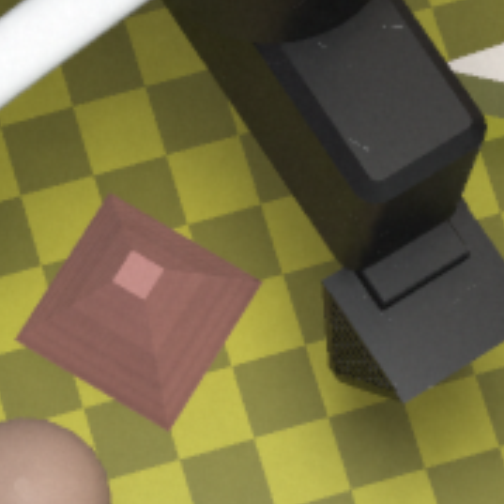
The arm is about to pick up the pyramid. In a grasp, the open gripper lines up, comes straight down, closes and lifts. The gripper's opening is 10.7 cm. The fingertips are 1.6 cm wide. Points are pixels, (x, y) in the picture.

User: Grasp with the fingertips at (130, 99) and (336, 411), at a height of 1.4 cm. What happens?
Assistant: It slips out of the fingers as they lift.
